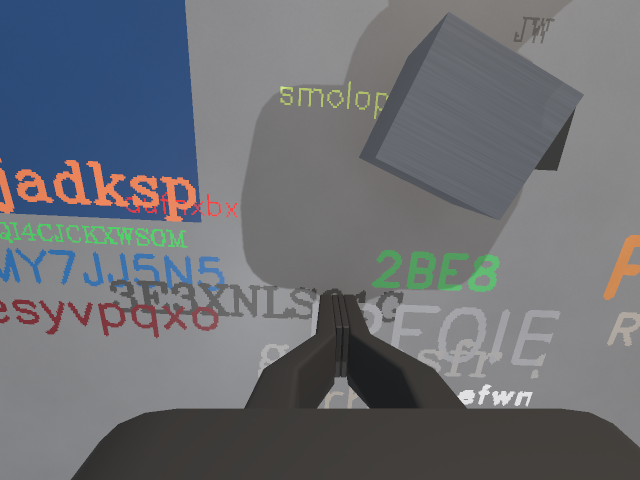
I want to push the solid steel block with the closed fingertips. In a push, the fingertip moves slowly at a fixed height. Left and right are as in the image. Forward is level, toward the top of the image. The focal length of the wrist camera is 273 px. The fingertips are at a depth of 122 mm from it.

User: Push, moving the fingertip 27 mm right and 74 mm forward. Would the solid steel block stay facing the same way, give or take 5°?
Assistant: No

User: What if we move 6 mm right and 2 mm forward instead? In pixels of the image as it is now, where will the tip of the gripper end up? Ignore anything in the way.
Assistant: [350, 313]

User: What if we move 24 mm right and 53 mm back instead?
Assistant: [382, 408]
